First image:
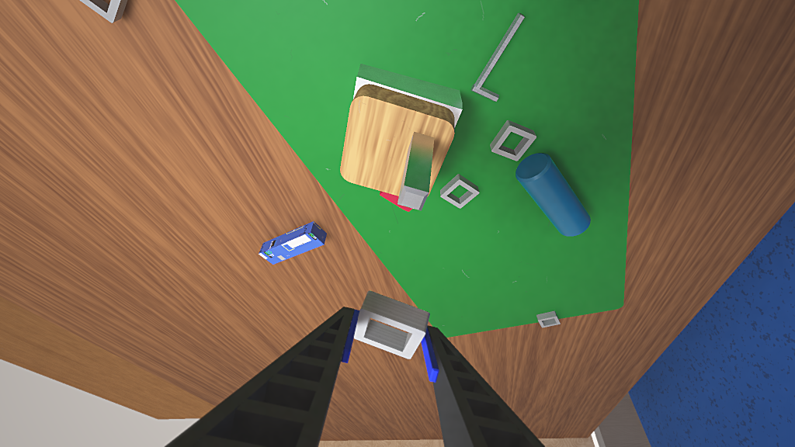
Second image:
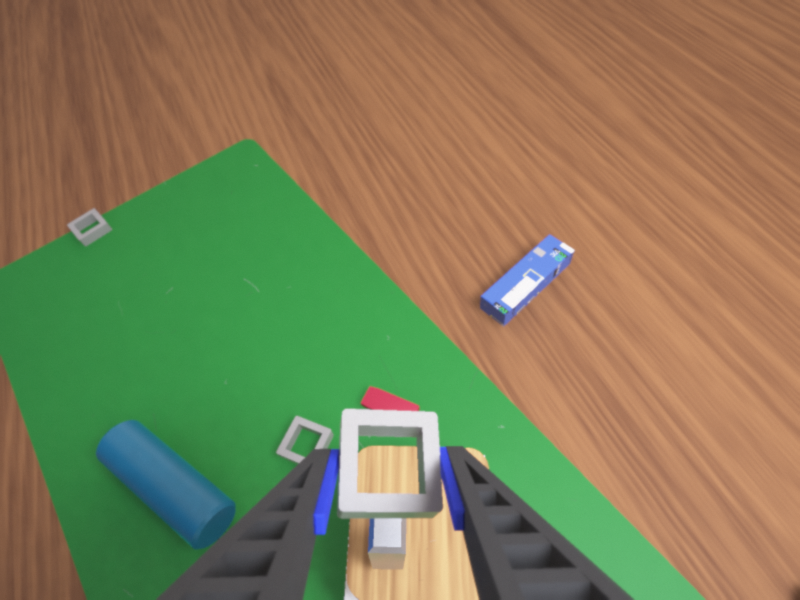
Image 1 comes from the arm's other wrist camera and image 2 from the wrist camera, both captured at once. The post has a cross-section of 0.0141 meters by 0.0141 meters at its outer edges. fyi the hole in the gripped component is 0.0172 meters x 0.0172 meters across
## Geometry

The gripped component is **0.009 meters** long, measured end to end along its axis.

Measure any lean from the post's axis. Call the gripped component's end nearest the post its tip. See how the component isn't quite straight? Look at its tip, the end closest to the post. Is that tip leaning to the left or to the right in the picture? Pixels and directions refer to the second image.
Left
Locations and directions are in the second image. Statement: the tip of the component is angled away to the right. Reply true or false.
false
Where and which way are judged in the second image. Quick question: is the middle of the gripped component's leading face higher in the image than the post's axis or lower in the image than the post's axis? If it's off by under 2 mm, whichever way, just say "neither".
higher
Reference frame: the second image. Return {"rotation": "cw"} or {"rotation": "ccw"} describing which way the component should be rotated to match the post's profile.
{"rotation": "cw"}
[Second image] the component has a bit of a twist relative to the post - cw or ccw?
ccw
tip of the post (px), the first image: [412, 200]
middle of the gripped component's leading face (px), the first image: [393, 316]
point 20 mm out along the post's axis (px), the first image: [408, 226]
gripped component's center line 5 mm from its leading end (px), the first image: [389, 327]
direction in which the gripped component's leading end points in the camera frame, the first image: [0.27, -0.66, 0.70]
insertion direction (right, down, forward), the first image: [0.13, -0.70, 0.71]
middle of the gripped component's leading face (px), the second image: [386, 467]
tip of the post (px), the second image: [387, 531]
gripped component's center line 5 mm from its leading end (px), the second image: [389, 462]
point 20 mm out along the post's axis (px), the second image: [387, 522]
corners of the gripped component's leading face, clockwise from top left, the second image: [340, 420], [430, 423], [435, 518], [336, 518]
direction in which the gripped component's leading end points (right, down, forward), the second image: [-0.16, 0.54, 0.83]
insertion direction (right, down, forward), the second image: [-0.01, 0.54, 0.84]
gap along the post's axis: 67.8 mm
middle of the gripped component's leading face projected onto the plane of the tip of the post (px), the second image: [387, 515]
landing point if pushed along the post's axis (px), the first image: [409, 208]
